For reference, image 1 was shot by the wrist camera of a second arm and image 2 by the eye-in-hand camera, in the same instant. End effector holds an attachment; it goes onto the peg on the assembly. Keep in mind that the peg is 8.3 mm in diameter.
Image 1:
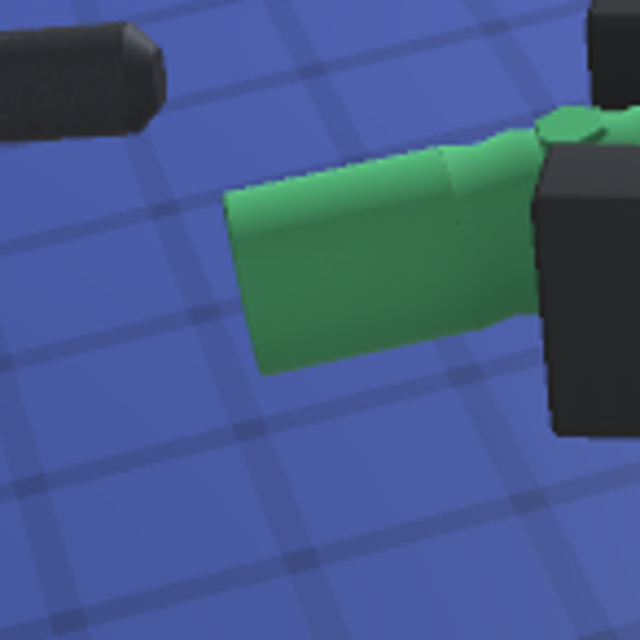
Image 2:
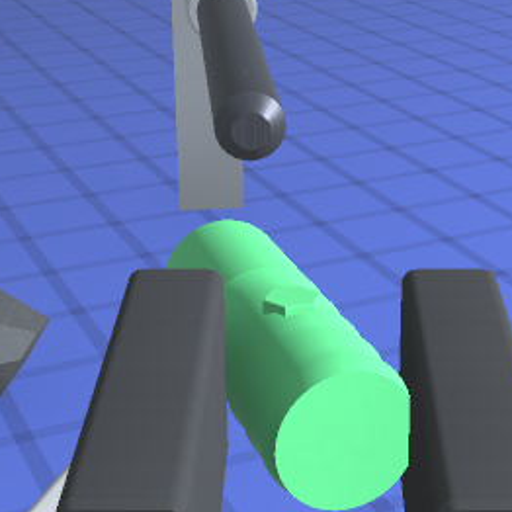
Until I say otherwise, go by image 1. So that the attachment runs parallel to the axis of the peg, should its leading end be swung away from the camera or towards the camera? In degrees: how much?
Away, 9 degrees
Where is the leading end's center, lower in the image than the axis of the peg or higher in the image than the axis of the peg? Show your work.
Leading end at [240, 285], peg at [160, 76]
Gap along the axis ≈ 4.1 mm
Pushed straight on, it lands at [187, 289]
Its miss has a component of 214.0 px down in the image
Scale that way ≈ 13.61 px/mm
Offset = 214.0 / 13.61 = 15.7 mm
Answer: Lower
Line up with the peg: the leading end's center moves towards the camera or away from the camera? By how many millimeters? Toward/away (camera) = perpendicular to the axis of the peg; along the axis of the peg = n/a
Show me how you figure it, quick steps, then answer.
Image 1: leading end at [240, 285], peg at [160, 76]
Image 2: leading end at [222, 277], peg at [251, 131]
Let g be the gap along the axis, d the offset away from image 1's camera, and s the offset downward in image 1
s ≈ 15.7 mm
In image 1 it looks 4.9 mm out along the axis: 0.98 g + 0.2 d - 0.01 s = 4.9
In image 2 it looks -7.2 mm across the axis (right is positive): 0.73 d - 0.69 s = -7.2
Solving: g = 4.1 mm, d = 5.0 mm
Answer: Towards, 5.0 mm
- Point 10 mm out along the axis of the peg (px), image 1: [294, 66]
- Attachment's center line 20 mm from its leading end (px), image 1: [503, 228]
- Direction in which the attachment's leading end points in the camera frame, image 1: [-0.98, 0.21, -0.01]
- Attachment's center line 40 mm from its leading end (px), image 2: [342, 435]
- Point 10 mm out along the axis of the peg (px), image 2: [258, 159]
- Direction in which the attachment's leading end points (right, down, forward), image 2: [-0.32, -0.27, 0.91]
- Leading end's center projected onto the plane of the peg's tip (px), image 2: [220, 263]
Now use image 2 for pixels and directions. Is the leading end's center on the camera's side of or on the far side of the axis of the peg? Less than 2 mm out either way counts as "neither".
Far side
